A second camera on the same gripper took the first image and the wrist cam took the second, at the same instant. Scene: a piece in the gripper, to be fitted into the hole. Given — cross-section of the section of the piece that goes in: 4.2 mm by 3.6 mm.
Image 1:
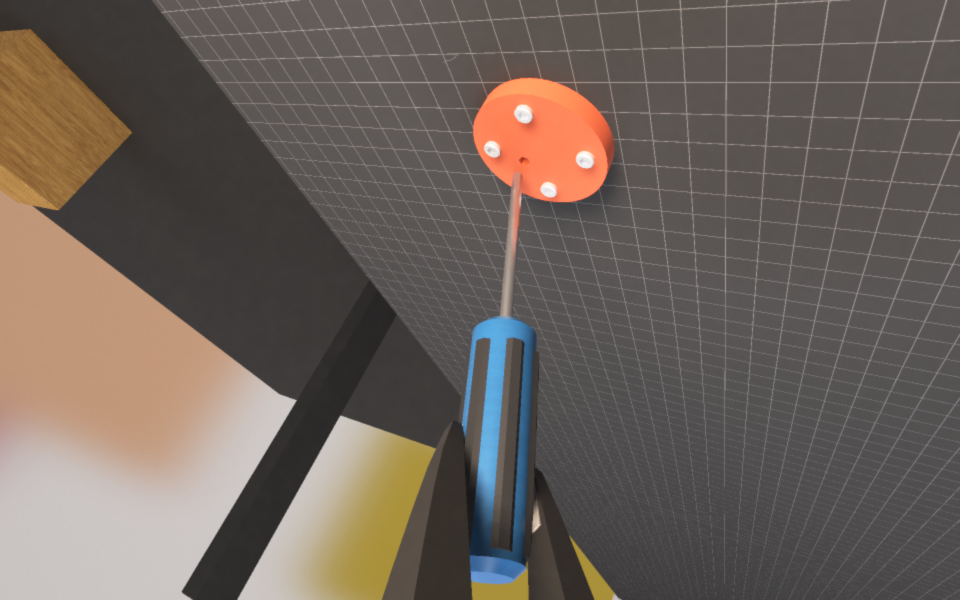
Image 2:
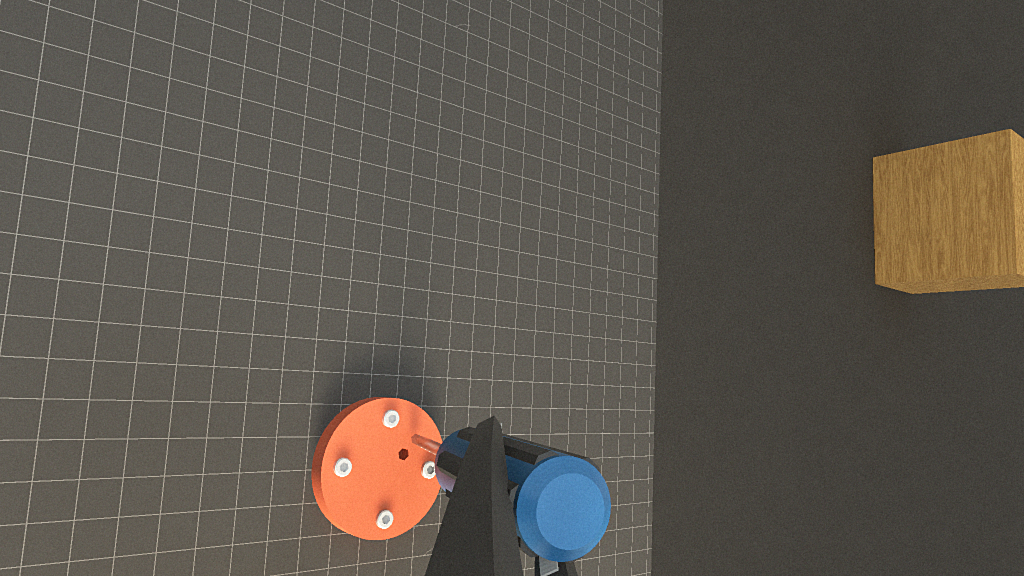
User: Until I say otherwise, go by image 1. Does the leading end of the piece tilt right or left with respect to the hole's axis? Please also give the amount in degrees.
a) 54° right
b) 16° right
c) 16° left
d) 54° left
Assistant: c
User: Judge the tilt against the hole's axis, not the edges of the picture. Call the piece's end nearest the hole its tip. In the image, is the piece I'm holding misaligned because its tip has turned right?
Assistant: No
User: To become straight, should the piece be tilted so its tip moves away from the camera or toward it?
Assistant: It should be tilted so its tip moves toward the camera.
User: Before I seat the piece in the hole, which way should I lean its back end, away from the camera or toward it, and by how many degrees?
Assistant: Away from the camera, by 12 degrees.
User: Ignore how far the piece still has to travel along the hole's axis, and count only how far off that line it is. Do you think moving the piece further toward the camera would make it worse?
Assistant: No
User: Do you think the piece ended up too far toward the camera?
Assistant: No
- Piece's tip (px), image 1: (517, 175)
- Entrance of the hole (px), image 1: (524, 161)
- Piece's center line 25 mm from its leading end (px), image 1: (513, 222)
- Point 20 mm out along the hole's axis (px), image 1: (504, 200)
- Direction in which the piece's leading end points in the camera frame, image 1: [0.08, -0.82, 0.57]
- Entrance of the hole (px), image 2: (403, 454)
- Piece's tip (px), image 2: (415, 438)
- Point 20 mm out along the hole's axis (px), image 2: (431, 460)
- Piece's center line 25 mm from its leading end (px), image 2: (430, 445)
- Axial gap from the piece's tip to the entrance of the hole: 1.7 mm
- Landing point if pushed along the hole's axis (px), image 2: (413, 438)
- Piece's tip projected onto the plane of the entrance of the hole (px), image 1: (519, 172)
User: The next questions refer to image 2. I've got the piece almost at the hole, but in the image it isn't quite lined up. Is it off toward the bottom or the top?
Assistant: top
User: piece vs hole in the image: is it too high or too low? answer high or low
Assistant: high
